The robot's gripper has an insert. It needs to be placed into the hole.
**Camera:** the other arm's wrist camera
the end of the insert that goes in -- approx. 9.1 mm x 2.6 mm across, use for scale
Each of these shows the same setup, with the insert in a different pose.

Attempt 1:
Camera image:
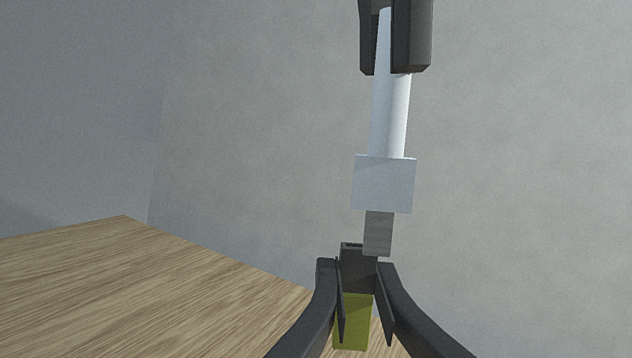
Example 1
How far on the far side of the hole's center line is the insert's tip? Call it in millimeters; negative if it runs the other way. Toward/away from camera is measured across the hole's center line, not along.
-8
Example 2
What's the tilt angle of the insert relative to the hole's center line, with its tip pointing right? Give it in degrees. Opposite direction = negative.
1
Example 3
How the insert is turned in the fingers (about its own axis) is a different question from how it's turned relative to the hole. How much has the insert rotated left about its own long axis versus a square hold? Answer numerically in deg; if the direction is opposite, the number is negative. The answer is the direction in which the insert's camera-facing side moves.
27
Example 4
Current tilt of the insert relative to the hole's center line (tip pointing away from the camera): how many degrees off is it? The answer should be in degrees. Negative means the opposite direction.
-1
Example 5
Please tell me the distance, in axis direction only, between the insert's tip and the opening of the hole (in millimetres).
0 mm

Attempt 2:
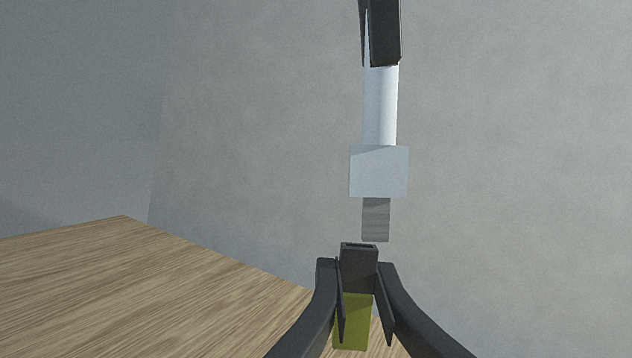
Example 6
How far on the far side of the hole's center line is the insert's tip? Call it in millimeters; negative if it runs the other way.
-4
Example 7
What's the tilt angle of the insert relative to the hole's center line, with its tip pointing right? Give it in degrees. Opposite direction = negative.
4
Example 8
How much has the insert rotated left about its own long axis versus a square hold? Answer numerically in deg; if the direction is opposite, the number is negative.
0
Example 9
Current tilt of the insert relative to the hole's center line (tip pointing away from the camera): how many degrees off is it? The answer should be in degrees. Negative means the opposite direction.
-4
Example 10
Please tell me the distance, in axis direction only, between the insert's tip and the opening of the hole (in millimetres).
3 mm

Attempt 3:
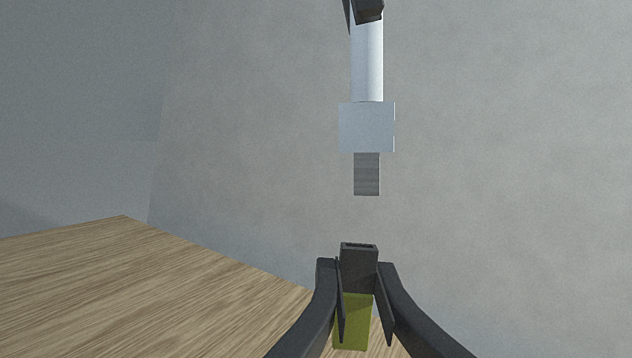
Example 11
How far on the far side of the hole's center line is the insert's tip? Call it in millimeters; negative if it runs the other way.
4
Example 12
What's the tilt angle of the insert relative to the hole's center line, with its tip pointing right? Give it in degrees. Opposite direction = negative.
6
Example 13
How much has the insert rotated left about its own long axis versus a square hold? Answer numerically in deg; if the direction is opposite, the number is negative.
14
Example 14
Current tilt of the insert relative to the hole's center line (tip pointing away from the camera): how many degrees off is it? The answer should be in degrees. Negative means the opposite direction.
-3
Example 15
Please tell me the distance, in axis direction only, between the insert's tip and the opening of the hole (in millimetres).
17 mm

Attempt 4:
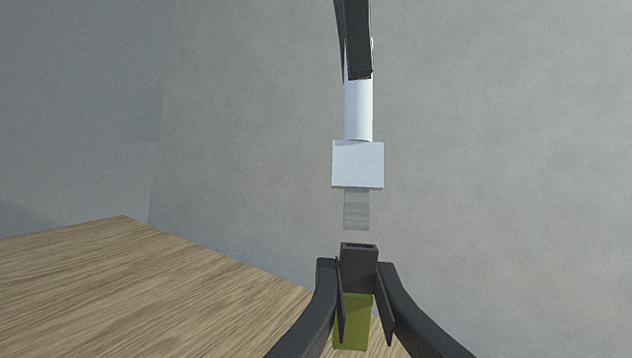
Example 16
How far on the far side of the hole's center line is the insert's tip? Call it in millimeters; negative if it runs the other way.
3
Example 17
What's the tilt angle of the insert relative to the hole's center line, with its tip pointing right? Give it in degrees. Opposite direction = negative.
5
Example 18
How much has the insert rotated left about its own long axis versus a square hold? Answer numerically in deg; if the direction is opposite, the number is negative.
0
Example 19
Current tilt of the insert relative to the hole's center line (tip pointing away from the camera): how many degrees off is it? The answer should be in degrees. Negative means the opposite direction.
-21
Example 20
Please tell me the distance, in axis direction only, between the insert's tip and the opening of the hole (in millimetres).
5 mm

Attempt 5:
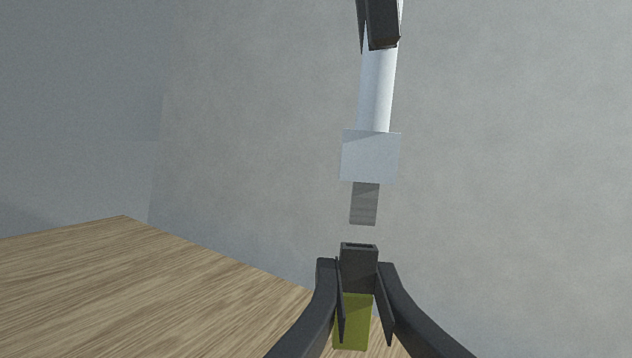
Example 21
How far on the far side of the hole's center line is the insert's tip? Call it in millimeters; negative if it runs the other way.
0
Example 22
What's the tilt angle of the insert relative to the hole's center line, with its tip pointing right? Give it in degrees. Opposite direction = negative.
0
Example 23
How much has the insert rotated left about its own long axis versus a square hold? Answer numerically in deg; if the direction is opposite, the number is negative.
0
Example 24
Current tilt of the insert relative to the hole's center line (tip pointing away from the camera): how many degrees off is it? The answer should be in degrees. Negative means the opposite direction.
0
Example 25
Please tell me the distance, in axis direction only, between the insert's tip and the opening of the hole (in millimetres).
8 mm

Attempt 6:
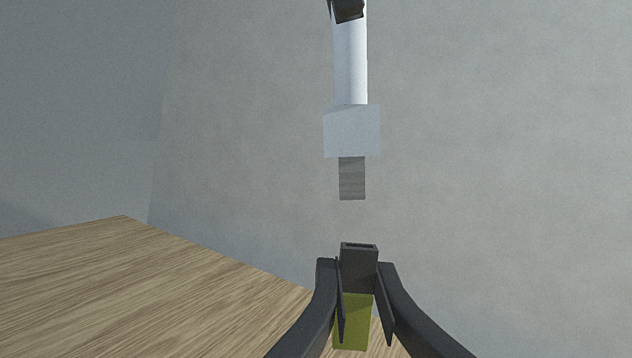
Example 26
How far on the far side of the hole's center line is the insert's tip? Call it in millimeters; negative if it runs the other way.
1
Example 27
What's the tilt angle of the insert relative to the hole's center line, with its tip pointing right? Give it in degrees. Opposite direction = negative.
7
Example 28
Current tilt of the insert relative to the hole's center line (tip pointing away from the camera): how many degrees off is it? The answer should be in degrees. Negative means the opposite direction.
1
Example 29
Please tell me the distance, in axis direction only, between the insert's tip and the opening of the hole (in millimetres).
16 mm

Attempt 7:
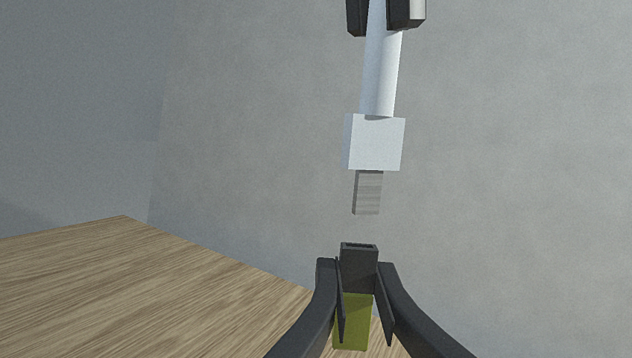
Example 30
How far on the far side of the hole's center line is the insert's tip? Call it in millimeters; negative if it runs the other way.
-5
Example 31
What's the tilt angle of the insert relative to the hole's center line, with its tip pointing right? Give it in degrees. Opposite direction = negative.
0
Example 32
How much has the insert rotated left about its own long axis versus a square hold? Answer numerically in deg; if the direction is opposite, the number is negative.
14
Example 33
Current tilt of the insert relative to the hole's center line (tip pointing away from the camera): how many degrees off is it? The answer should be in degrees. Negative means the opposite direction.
0
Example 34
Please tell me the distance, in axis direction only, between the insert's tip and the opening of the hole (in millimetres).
13 mm

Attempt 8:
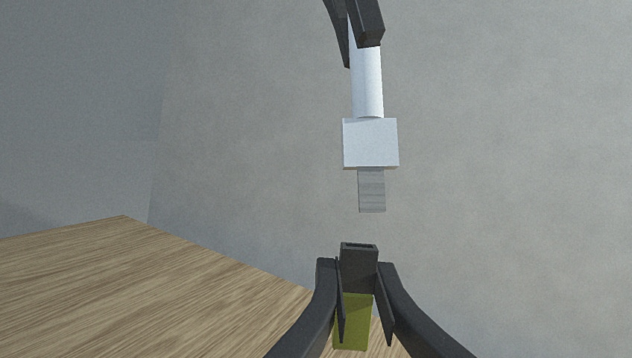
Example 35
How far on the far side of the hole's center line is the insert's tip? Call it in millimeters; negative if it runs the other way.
-2
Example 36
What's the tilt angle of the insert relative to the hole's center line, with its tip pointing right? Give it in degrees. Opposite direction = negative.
9
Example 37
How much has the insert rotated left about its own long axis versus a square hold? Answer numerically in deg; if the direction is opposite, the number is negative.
7
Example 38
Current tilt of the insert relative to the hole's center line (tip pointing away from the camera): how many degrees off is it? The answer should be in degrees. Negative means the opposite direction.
-18
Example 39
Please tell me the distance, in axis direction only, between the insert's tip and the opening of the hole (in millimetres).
13 mm
